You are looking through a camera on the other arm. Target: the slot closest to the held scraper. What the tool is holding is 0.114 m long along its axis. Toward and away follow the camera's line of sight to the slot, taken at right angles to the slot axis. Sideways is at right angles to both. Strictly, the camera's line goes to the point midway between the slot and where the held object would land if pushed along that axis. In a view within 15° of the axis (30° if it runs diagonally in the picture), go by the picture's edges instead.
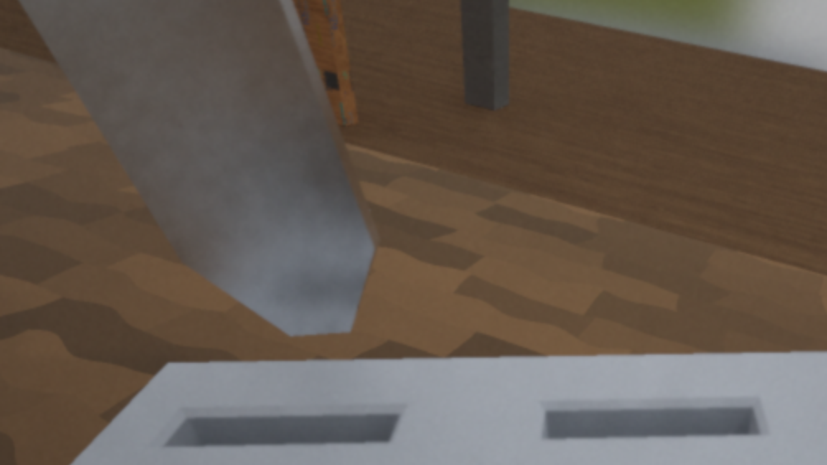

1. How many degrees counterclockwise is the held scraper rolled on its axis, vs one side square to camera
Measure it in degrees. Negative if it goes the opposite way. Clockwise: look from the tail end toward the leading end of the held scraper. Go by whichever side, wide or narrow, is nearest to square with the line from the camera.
-33

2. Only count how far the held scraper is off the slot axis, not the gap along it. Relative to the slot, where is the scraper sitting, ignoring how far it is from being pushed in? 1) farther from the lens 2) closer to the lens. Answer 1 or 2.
1

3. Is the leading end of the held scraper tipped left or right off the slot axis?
right

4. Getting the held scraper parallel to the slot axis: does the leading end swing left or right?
left

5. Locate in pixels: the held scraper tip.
[321, 331]

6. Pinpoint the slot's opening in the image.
[282, 424]

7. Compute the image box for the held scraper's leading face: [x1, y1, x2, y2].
[290, 326, 353, 336]

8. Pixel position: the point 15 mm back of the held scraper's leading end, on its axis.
[239, 164]

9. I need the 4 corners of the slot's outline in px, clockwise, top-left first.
[183, 412], [399, 408], [387, 437], [158, 441]

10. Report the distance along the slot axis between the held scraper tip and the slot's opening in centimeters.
0.19 cm

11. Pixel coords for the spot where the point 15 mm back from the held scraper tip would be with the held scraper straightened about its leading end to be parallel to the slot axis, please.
[257, 160]

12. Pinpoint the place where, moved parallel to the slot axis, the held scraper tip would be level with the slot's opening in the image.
[328, 348]
